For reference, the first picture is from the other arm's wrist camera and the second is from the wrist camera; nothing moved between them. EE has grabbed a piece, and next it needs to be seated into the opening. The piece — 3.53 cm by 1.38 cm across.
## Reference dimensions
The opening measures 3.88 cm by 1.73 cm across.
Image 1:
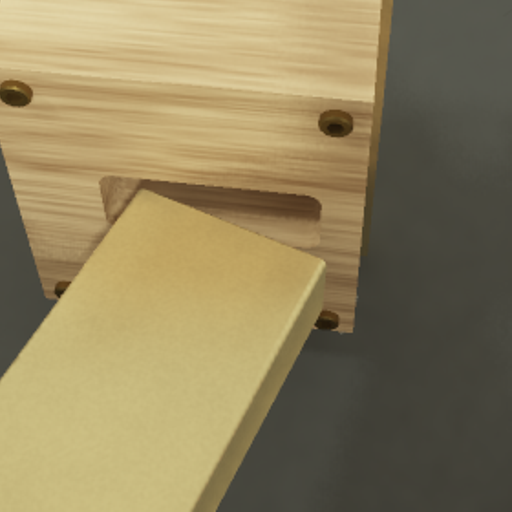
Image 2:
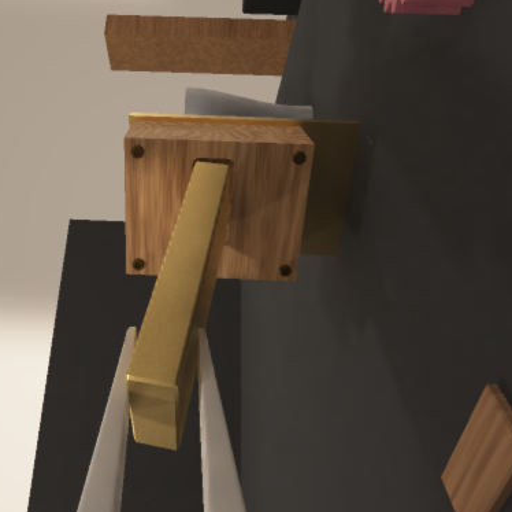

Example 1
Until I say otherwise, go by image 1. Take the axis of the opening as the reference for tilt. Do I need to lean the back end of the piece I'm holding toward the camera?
No.
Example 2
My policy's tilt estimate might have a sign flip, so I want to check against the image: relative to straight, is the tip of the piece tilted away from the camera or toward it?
The tip is tilted away from the camera.
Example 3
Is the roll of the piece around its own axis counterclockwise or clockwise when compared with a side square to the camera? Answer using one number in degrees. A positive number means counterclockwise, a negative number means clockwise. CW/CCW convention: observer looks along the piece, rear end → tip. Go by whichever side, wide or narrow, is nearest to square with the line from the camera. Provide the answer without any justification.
19
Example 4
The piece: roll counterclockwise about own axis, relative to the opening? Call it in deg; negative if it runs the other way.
0
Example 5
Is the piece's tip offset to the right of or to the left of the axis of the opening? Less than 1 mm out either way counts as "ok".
Right
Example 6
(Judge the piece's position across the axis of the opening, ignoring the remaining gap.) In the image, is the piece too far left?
No
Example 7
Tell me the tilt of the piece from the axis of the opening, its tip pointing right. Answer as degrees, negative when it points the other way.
19
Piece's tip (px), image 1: (231, 246)
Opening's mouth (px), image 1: (210, 212)
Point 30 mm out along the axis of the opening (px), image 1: (183, 373)
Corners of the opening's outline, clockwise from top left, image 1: (97, 174), (321, 196), (319, 249), (107, 226)
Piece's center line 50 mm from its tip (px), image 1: (77, 491)
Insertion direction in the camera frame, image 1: [0.14, -0.74, 0.66]
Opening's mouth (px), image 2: (211, 203)
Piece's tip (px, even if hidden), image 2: (211, 198)
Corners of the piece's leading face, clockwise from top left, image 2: (197, 162), (228, 165), (224, 231), (196, 227)
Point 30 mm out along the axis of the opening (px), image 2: (212, 232)
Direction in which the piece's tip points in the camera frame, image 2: [0.21, -0.66, 0.72]
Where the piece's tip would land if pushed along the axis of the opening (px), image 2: (211, 192)
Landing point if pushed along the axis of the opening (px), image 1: (236, 214)
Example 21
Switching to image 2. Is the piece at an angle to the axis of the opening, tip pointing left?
No
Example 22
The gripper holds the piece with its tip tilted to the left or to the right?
The tip is tilted to the right.
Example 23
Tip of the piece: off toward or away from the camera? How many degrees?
Toward, 18°
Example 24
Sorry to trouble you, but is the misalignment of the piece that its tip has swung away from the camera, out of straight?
No
